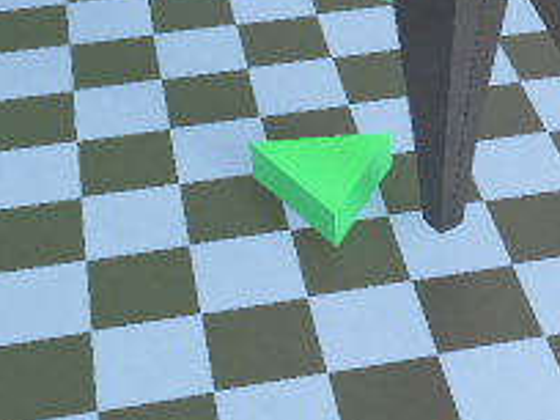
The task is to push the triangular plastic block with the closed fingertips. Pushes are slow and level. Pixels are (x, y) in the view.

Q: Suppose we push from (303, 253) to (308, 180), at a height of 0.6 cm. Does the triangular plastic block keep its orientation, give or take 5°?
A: Yes
